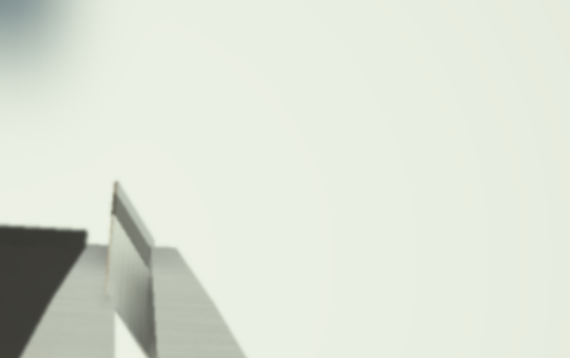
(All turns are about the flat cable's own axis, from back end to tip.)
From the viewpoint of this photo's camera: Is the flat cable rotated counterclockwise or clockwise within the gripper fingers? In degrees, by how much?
32 degrees counterclockwise
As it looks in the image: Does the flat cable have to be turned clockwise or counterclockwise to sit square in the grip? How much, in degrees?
32 degrees clockwise
